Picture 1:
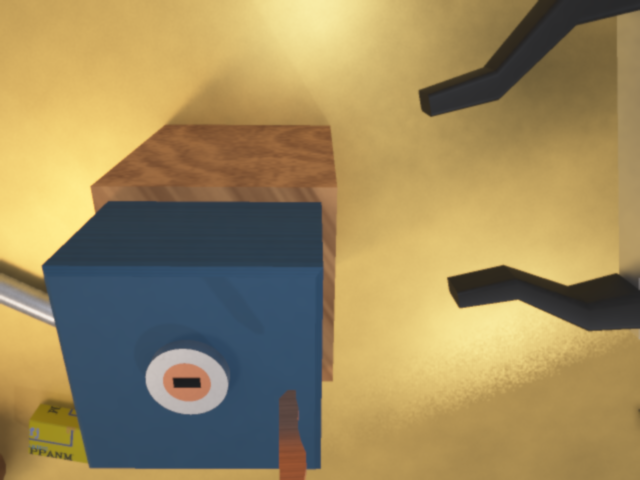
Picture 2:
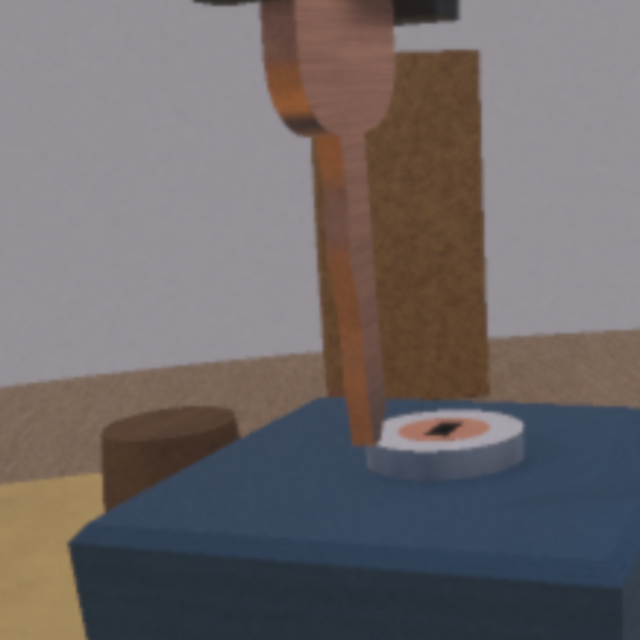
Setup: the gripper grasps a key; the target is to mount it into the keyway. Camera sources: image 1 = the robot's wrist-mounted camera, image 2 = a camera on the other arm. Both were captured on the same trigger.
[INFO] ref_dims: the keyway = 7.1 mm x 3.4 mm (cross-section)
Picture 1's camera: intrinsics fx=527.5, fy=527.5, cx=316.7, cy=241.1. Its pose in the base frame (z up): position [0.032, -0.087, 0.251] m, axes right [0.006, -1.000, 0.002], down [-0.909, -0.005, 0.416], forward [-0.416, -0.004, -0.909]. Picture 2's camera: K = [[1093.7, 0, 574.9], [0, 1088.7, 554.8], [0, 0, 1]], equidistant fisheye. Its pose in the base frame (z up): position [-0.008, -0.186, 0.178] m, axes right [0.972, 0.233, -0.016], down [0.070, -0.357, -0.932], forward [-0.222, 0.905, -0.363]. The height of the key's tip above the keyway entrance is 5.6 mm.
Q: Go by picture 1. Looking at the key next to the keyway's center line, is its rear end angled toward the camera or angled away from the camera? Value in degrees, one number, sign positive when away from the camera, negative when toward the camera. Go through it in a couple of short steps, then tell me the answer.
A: Tip at (291, 394)
20 mm back along its center line: (294, 457)
If it were straight, that would be at (287, 458)
The difference has a component of 1.1 px toward the camera
At about 3.53 px/mm, that's 1.1 / 3.53 = 0.3 mm
Its rear end leans asin(0.3 / 20) = 1° that way, so its tip points away from the camera
=> -1
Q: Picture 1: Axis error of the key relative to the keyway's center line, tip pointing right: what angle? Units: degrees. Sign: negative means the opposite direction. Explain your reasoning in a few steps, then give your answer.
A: Tip at (291, 394)
20 mm back along its center line: (294, 457)
If it were straight, that would be at (287, 458)
The difference has a component of 6.2 px right
At about 4.69 px/mm, that's 6.2 / 4.69 = 1.3 mm
Its rear end leans asin(1.3 / 20) = 4° that way, so its tip points left
=> -4
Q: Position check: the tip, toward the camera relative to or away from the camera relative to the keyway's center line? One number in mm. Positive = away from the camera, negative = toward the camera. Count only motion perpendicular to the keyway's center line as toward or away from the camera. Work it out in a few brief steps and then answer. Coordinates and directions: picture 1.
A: Picture 1: tip at (291, 394), keyway at (186, 382)
Picture 2: tip at (366, 443), keyway at (443, 429)
Let g be the gap along the axis, d the offset away from picture 1's camera, and s the offset to the right in picture 1
s ≈ 26.3 mm
In picture 1 it looks -4.2 mm out along the axis: 0.66 g + 0.74 d - 0.1 s = -4.2
In picture 2 it looks -1.0 mm out along the axis: 0.97 g + 0.14 d - 0.21 s = -1.0
Solving: g = 5.7 mm, d = -7.2 mm
=> -7.2
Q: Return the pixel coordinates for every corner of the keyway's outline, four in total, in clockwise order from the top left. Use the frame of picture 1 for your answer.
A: (172, 377), (200, 377), (201, 387), (173, 387)
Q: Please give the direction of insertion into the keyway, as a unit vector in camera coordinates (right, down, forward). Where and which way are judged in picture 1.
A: [0.00, -0.42, 0.91]
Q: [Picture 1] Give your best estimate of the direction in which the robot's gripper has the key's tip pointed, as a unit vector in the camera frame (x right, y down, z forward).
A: [-0.07, -0.41, 0.91]
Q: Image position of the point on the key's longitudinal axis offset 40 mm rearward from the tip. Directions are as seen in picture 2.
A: (335, 67)
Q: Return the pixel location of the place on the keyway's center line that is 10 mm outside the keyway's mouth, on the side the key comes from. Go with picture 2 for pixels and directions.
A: (440, 355)
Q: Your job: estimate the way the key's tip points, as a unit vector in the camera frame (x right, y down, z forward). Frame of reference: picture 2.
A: [0.03, 0.91, 0.42]
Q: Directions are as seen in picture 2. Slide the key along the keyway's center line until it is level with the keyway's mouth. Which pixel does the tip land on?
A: (370, 492)
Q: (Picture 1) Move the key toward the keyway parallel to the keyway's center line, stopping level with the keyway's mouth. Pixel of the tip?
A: (292, 379)
